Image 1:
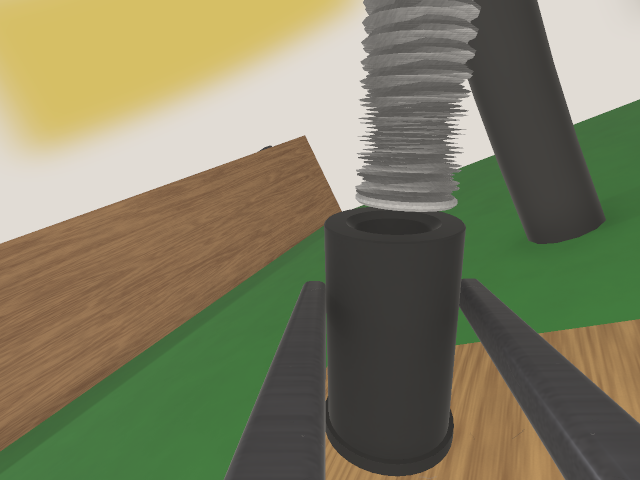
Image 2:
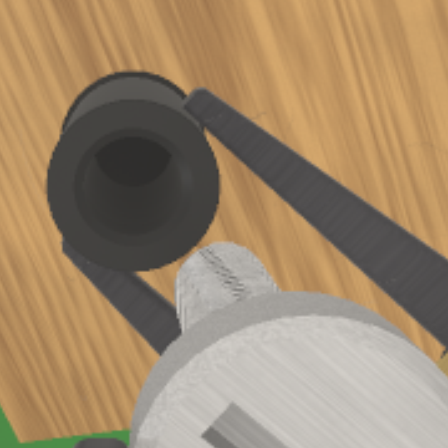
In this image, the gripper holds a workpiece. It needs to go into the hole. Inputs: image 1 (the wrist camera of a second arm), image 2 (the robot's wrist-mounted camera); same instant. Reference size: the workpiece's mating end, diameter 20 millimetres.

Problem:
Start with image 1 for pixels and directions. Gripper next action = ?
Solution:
Swing the workpiece's back end 2° left and 3° toward the camera, pivoting on its tip. Shift the workpiece 2.5 mm left and 25.9 mm away from the camera. Then slide it straight in.
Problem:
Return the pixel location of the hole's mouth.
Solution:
(392, 221)
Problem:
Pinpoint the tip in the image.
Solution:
(404, 202)
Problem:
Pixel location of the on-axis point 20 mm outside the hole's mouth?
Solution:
(395, 143)
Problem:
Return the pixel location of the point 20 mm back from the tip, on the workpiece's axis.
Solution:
(413, 93)
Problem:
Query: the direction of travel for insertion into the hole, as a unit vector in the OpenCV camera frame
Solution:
[0.03, 0.95, 0.30]
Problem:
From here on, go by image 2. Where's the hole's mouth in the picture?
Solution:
(133, 188)
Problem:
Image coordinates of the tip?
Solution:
(221, 289)
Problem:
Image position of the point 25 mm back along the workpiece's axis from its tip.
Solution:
(234, 319)
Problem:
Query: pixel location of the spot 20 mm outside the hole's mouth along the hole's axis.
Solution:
(133, 207)
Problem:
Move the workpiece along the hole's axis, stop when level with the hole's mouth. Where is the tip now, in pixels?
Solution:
(217, 275)
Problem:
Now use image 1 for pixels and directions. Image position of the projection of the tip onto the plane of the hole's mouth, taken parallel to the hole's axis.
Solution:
(402, 254)
